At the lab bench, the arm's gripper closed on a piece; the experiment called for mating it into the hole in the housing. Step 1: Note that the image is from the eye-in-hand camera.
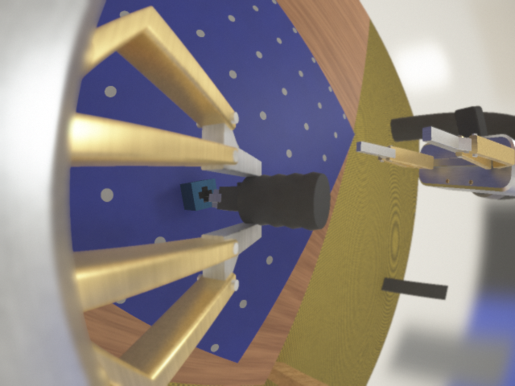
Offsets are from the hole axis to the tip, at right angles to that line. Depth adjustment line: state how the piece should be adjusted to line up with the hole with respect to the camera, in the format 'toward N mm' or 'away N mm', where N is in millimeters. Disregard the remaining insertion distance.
away 5.7 mm

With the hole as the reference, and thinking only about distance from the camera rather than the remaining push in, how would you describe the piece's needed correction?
Further from the camera

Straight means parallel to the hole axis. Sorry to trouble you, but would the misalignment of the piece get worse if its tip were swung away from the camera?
No

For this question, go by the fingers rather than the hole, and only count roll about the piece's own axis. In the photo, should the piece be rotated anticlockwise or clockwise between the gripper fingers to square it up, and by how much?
It should be rotated 8° anticlockwise between the fingers.

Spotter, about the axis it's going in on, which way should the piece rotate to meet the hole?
Counterclockwise

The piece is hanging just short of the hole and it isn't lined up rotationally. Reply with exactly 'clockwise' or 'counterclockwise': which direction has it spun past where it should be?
clockwise

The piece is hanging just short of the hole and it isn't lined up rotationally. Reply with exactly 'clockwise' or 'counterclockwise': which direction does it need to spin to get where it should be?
counterclockwise

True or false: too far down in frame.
True

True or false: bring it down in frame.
False
